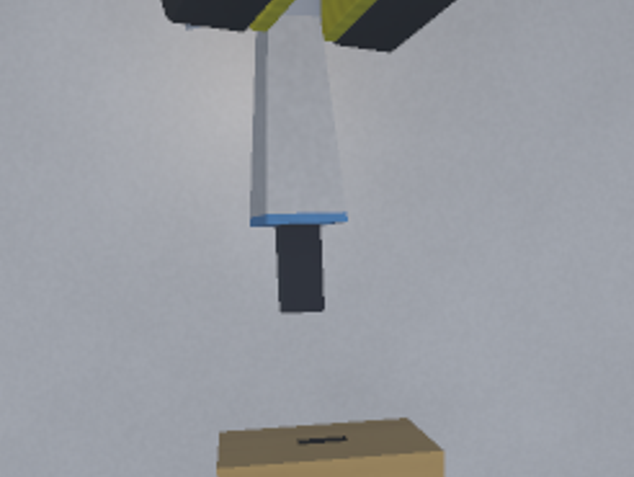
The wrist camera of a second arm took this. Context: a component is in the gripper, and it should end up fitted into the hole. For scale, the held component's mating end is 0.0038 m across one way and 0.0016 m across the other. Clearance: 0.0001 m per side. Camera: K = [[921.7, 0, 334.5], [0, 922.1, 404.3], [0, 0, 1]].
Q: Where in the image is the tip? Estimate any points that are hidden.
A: [302, 312]
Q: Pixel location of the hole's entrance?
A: [322, 440]
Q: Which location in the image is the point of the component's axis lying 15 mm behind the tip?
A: [293, 141]
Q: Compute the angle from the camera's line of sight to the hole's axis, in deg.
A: 79
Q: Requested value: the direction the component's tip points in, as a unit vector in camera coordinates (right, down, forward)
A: [0.04, 0.99, 0.16]
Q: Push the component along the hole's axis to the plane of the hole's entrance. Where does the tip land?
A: [309, 433]
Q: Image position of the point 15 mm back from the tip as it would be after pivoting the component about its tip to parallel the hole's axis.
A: [291, 141]
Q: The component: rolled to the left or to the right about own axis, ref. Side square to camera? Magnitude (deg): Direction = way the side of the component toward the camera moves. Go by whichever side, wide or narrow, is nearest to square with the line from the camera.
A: Hard to tell from this view: somewhere between 10 degrees right and 40 degrees right. A closer look or another angle would help.
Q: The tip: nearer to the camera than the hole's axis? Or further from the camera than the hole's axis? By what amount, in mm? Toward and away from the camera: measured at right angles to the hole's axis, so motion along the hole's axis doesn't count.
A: 3.6 mm further
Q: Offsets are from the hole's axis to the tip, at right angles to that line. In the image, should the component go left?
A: No
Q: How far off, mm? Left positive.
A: 1.1 mm
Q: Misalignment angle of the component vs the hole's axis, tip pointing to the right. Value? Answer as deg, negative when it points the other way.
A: -1
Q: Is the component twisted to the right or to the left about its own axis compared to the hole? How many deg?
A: Unclear from this view: somewhere between 1 degree right and 30 degrees right. A closer look or another angle would help.
